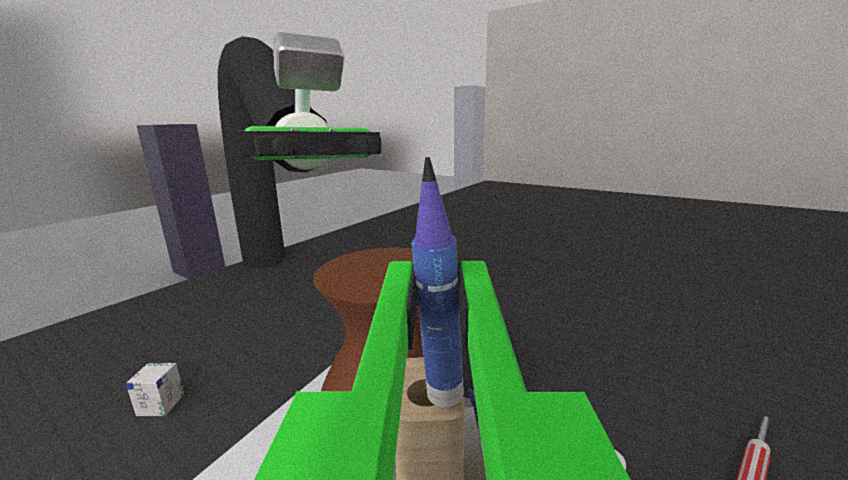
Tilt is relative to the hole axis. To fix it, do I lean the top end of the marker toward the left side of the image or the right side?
Right side
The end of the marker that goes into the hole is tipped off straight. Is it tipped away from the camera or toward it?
away
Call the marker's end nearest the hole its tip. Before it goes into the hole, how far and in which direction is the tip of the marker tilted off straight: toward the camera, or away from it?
7.3° away from the camera
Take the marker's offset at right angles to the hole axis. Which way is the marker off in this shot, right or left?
It's off to the right.
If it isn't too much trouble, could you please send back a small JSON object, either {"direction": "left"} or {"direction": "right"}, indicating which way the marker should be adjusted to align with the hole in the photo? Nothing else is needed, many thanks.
{"direction": "left"}
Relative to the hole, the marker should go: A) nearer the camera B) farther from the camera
B
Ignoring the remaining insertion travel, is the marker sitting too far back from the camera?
No.
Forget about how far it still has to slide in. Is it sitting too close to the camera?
Yes
